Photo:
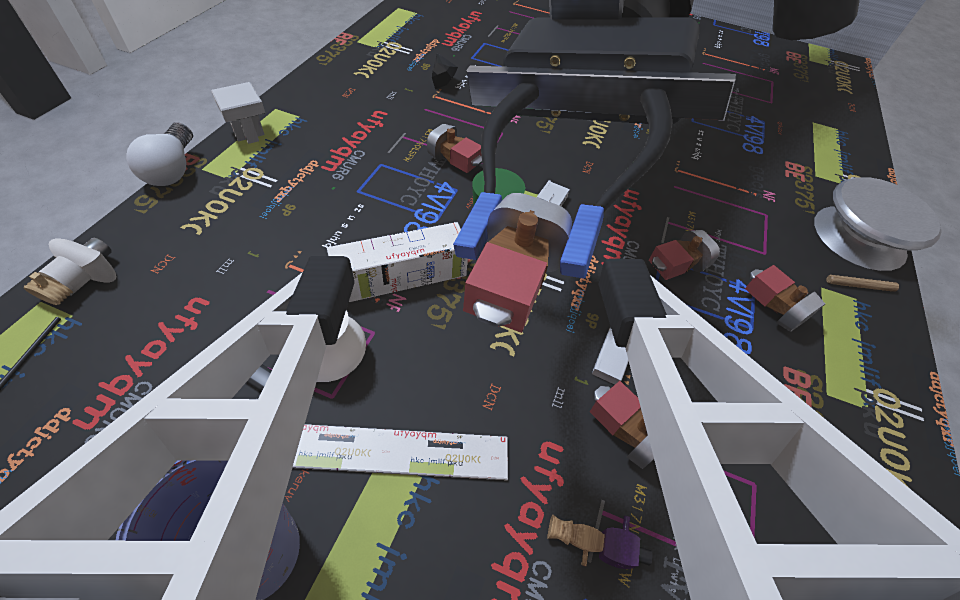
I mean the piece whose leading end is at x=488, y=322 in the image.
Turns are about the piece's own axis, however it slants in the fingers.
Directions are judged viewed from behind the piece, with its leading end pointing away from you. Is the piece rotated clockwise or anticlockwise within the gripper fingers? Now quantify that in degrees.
Anticlockwise, 13 degrees
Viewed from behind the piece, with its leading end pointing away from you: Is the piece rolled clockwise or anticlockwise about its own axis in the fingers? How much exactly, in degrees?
Anticlockwise, 13 degrees
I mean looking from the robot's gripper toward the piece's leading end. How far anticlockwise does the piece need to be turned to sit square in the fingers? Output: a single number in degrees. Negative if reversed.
-13
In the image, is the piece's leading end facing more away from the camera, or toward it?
Toward
